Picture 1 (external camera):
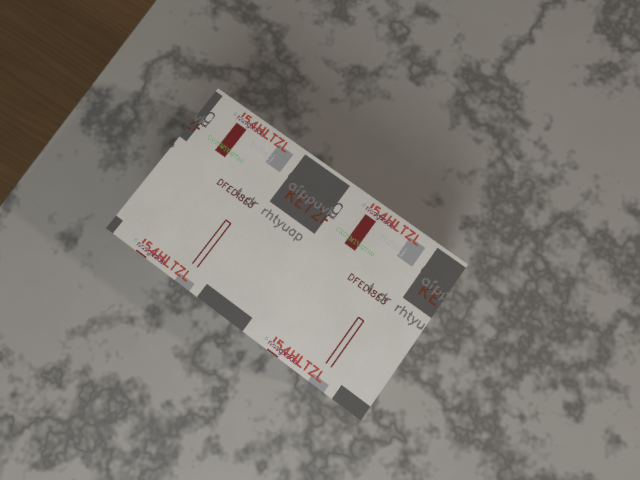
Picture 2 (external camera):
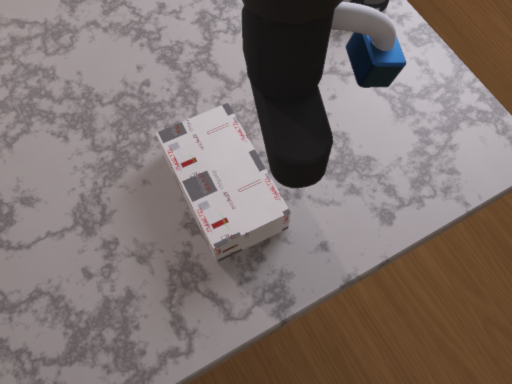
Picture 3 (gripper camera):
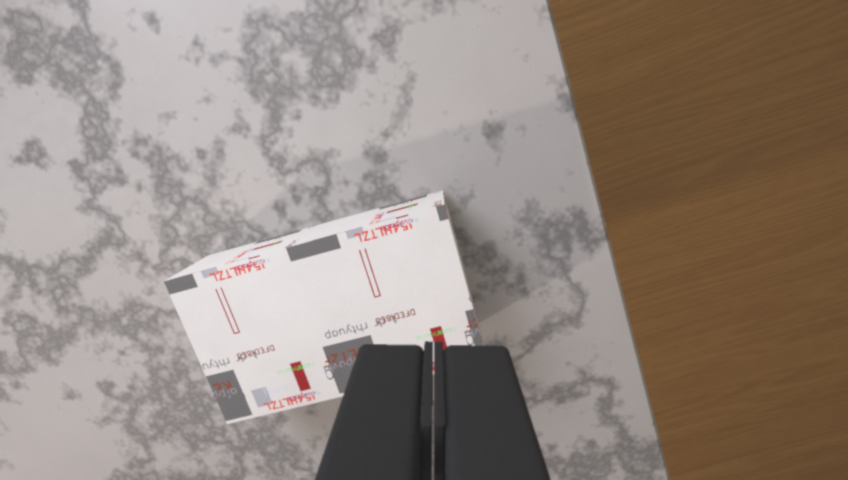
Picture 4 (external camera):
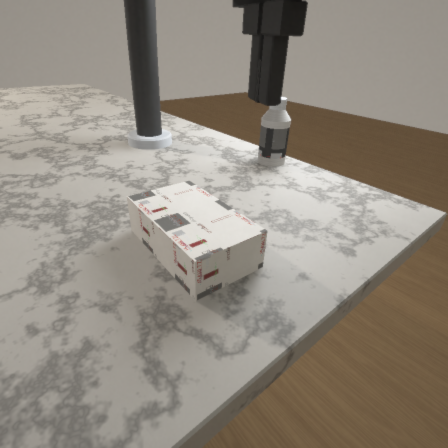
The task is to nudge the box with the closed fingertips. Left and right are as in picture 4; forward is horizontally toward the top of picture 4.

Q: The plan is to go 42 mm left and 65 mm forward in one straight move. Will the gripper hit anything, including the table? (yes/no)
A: no
